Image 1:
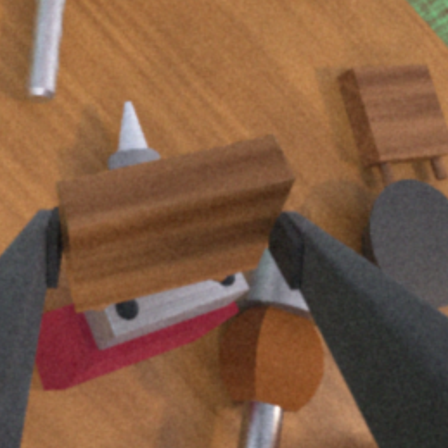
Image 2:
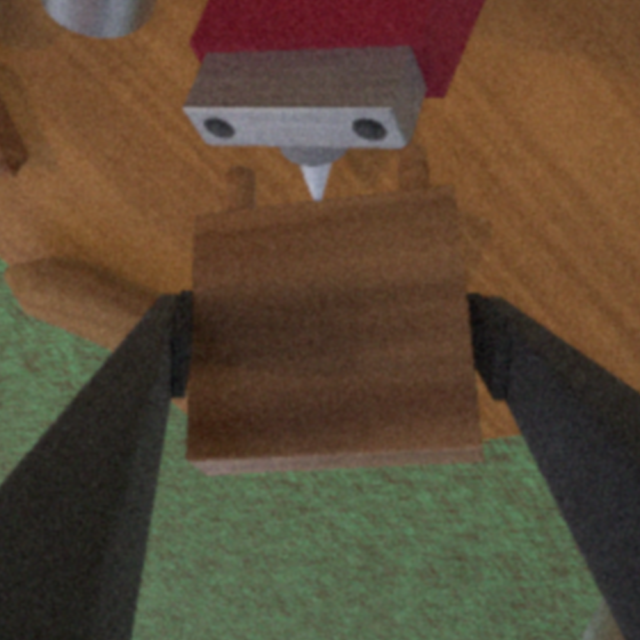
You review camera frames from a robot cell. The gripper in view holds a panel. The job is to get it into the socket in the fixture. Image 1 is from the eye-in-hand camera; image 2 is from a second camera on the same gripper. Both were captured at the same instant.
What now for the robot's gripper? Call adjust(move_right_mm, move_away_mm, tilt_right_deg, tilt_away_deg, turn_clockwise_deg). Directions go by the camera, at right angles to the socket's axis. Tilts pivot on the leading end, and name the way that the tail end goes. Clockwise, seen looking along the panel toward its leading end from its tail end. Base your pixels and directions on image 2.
adjust(-7.4, 3.1, -18, 0, -9)
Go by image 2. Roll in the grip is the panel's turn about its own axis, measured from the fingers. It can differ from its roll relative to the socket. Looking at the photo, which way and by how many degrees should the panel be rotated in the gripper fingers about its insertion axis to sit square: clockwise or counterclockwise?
clockwise, 15.0°
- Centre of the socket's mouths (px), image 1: [177, 290]
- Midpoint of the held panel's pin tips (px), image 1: [158, 287]
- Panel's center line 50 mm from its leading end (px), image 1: [175, 183]
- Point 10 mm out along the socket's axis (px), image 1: [193, 277]
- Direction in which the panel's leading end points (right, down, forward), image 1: [0.00, 0.54, 0.84]
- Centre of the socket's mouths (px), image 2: [291, 128]
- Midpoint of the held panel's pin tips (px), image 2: [324, 161]
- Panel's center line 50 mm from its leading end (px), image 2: [334, 450]
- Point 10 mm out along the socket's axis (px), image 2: [274, 174]
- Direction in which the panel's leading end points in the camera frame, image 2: [0.01, -0.90, 0.45]
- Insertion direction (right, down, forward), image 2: [0.31, -0.84, 0.45]
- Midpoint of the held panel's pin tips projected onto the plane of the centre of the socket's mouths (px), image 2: [333, 133]
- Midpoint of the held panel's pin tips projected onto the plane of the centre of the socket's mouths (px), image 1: [149, 295]
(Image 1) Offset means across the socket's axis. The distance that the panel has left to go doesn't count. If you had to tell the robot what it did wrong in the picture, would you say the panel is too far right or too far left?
I'd say it's too far left.
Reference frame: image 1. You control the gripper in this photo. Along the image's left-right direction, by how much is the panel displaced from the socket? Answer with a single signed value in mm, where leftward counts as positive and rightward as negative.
+7.7 mm
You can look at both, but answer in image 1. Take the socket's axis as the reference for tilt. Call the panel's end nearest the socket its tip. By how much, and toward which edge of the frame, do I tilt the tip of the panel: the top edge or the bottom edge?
2.0° toward the top edge
